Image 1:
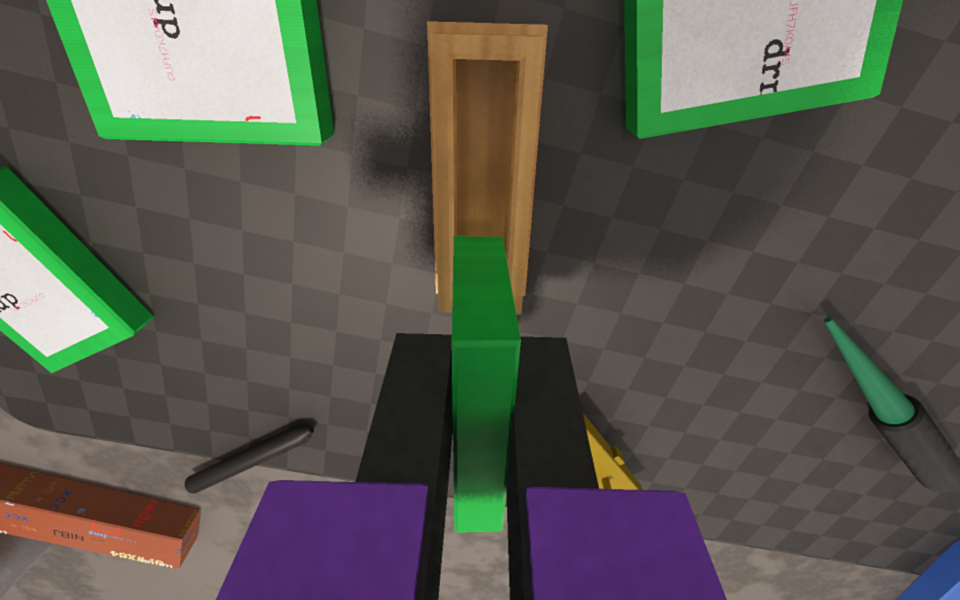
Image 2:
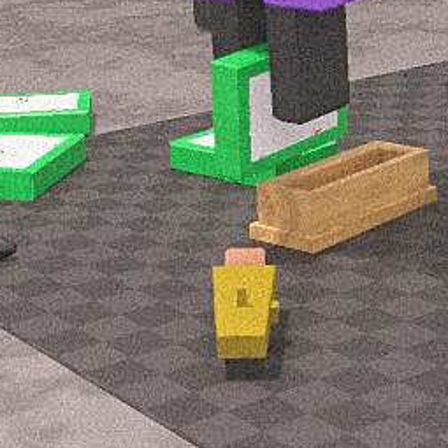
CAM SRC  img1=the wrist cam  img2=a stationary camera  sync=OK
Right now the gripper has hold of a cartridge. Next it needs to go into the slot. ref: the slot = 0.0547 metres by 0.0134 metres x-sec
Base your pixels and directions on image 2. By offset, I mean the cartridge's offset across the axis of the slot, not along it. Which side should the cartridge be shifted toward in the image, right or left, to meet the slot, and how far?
Right, 20 mm
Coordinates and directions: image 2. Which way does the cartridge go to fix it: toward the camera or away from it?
Away from the camera, 23 mm.
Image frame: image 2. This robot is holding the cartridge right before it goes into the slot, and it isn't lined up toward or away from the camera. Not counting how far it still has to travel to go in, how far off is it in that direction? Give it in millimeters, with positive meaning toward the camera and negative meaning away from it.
+23 mm
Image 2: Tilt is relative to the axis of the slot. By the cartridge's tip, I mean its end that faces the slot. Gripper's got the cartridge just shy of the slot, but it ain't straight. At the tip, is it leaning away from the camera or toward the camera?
Away
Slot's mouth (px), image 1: x=482, y=196
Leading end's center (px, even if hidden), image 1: x=475, y=331
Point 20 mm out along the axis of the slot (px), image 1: x=481, y=228
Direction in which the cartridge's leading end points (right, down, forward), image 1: [-0.04, -0.57, 0.82]
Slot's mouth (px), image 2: x=345, y=166
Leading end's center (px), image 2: x=283, y=154
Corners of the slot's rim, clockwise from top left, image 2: x=275, y=183, x=378, y=144, x=410, y=150, x=308, y=190
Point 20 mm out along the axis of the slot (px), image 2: x=344, y=107
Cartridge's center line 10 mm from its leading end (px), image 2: x=282, y=124
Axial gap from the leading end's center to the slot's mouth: 11 mm
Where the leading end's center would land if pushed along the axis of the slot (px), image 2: x=284, y=188
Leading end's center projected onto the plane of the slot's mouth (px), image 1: x=476, y=308
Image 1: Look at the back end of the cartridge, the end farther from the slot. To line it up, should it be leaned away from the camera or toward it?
Toward it
